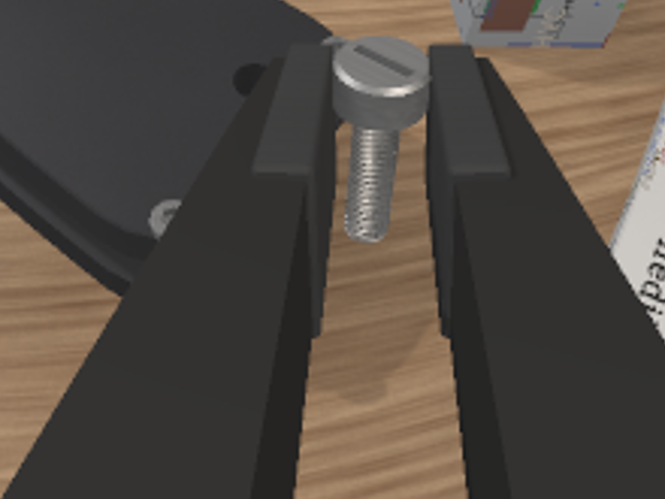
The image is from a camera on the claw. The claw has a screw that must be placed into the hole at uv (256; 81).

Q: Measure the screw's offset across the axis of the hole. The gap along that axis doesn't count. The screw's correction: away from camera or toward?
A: Away from the camera.

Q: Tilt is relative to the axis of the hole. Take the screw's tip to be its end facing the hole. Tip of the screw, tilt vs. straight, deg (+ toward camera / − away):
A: 10°

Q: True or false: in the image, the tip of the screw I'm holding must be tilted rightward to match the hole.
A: False

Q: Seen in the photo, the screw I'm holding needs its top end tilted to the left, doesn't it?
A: No

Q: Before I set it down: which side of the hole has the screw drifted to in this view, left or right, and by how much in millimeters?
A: Right, 19.6 millimeters

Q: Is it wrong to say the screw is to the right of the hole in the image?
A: No

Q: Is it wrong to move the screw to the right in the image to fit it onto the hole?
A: Yes
